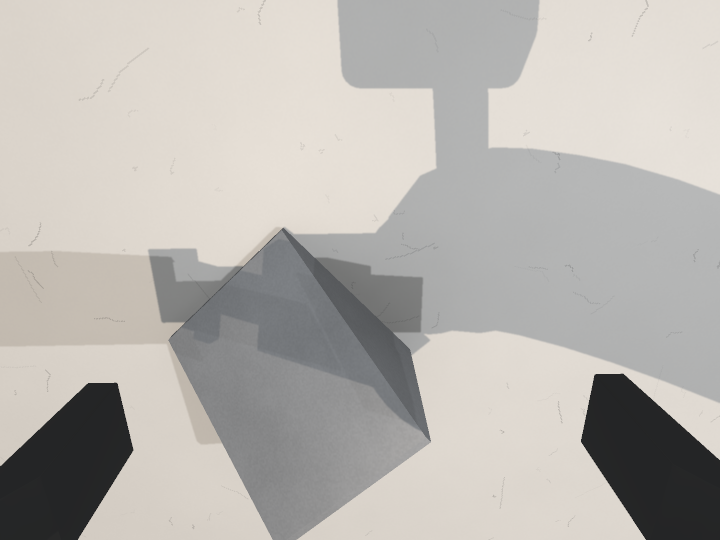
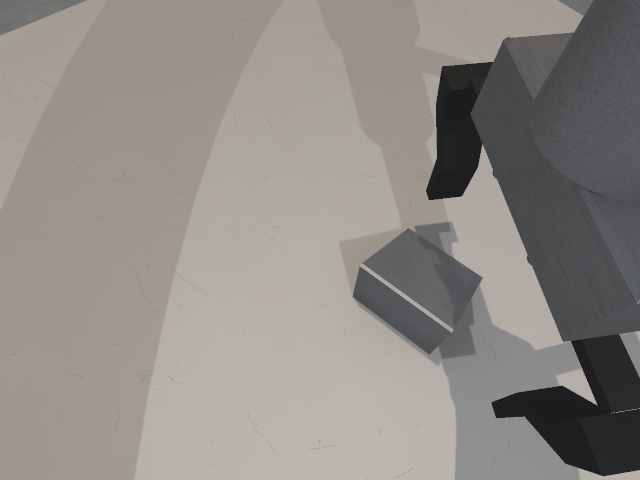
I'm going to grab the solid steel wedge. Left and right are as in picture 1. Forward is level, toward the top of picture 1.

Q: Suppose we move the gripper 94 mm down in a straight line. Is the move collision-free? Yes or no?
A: No
